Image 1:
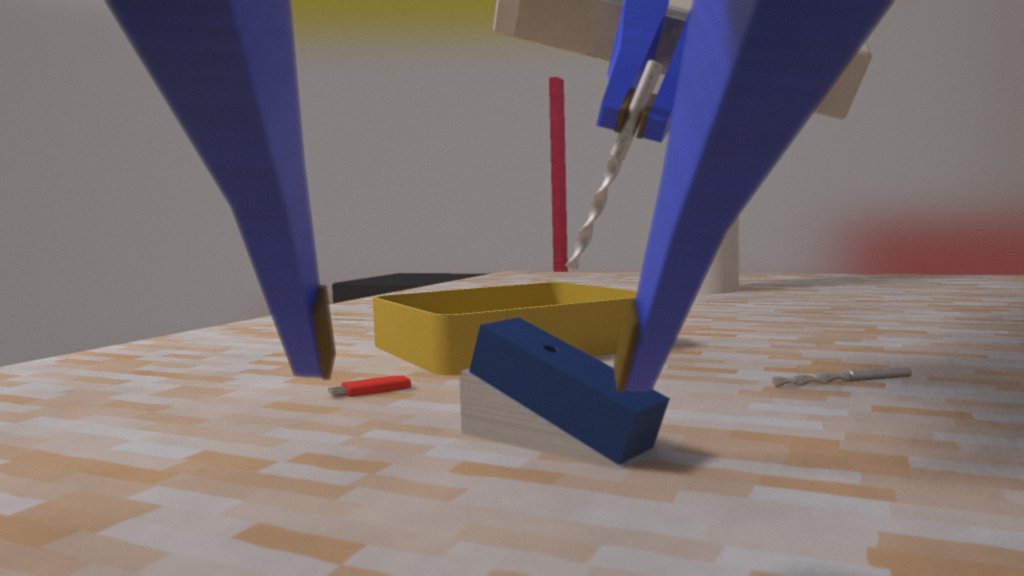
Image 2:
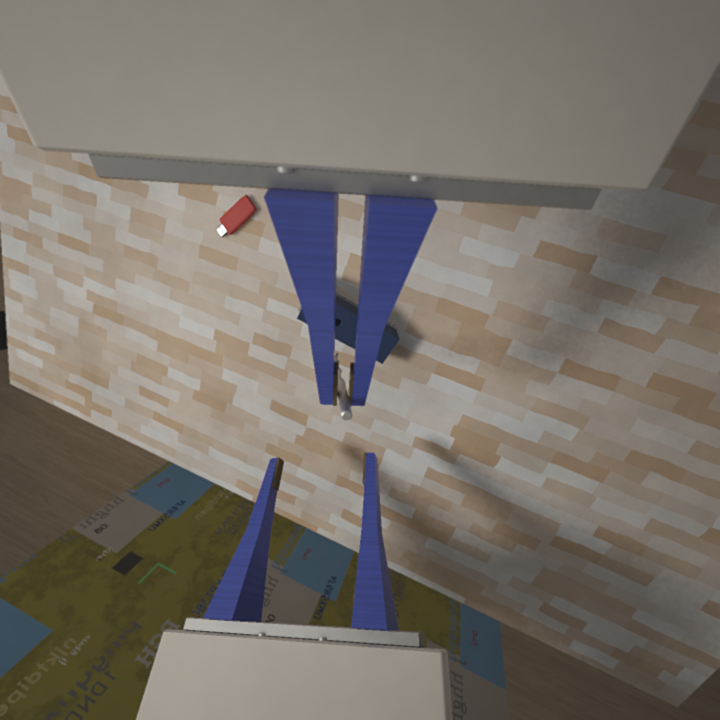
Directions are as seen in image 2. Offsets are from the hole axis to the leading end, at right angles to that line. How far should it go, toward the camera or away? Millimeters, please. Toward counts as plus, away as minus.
+8.4 mm

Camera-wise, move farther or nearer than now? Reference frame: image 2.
Nearer

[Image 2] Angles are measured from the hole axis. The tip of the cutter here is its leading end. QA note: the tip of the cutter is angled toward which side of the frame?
Left

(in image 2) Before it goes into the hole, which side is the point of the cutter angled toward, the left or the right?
It's angled toward the left.

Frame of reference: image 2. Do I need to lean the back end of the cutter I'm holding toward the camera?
No.
